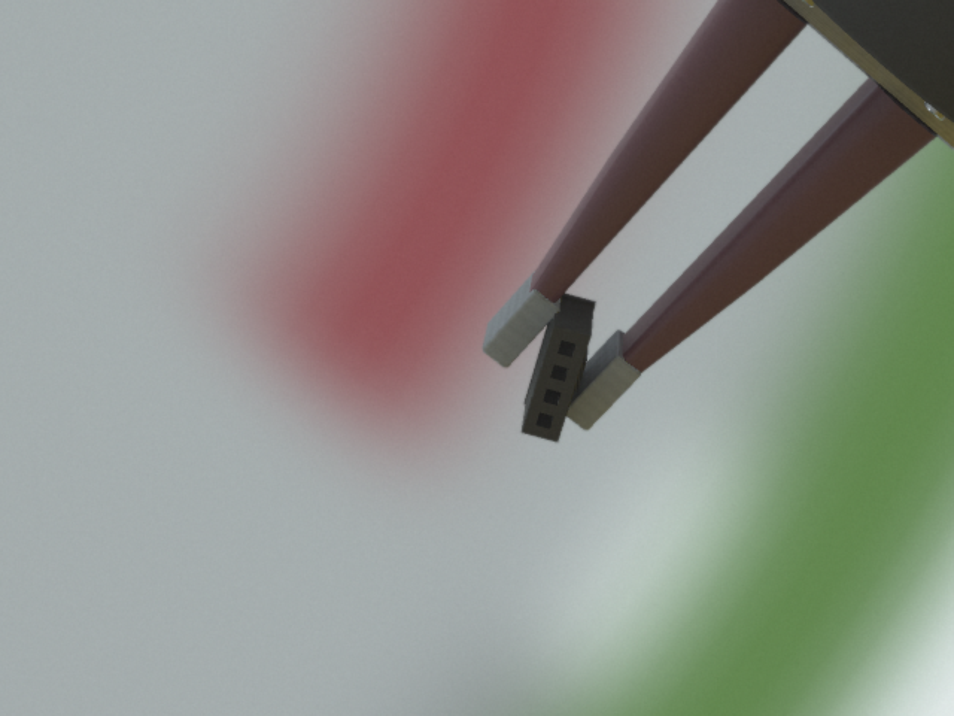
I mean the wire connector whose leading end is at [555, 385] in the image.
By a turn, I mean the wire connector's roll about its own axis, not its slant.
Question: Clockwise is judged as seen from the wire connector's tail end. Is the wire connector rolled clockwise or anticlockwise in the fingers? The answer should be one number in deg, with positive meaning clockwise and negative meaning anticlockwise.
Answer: 24.4
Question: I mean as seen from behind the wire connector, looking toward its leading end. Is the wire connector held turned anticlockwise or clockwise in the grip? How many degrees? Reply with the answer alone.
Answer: clockwise, 24.4 deg
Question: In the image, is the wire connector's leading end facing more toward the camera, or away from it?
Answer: toward
